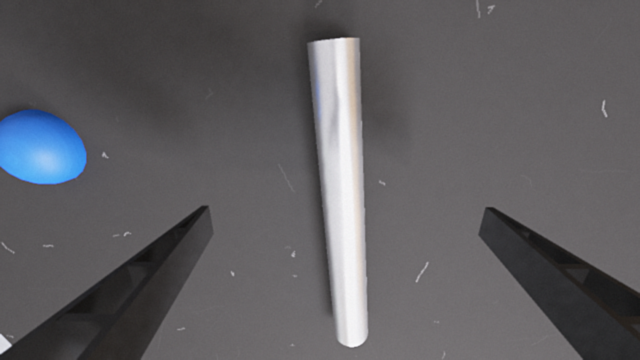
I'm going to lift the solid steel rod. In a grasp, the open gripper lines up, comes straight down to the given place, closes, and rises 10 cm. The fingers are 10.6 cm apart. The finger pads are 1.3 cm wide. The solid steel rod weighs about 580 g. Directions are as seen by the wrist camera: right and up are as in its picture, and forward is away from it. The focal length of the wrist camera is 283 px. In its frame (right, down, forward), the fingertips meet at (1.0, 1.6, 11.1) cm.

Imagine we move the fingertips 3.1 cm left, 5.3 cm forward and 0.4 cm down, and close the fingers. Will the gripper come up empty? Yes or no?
No

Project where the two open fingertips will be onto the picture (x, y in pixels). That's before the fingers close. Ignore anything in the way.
(193, 214) and (376, 215)

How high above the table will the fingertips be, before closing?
0.8 cm

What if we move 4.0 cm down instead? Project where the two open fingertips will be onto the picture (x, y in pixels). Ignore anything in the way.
(211, 322) and (481, 324)

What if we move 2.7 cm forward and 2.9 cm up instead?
(232, 153) and (450, 154)

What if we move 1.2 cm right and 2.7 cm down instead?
(242, 289) and (513, 290)

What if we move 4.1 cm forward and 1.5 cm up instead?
(240, 181) and (438, 182)
